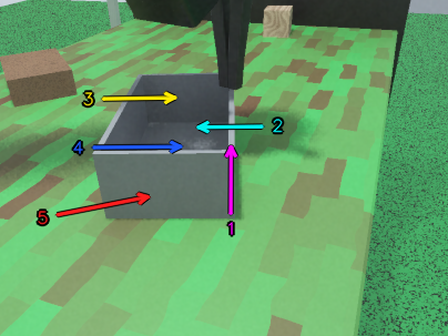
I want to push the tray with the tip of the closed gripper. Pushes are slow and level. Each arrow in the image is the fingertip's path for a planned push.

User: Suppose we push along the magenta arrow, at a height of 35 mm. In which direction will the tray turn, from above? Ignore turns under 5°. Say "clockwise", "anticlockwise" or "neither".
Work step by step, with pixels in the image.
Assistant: The push goes from [230, 213] to [231, 147].
In the image, it goes mostly up.
The center of mass is at [179, 142]. Projected to the push's height, it's at [178, 123].
The push's line passes right of the center of mass.
Pushing up, right of the center of mass, turns it counterclockwise.
Answer: anticlockwise
